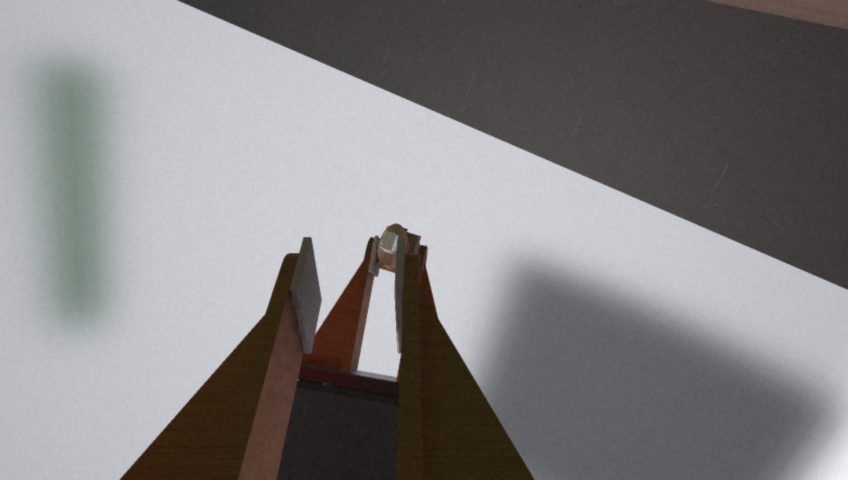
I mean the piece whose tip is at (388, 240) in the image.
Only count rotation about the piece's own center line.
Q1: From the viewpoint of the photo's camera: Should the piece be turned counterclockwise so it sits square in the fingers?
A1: Yes
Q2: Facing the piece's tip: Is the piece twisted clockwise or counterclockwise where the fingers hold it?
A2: Clockwise
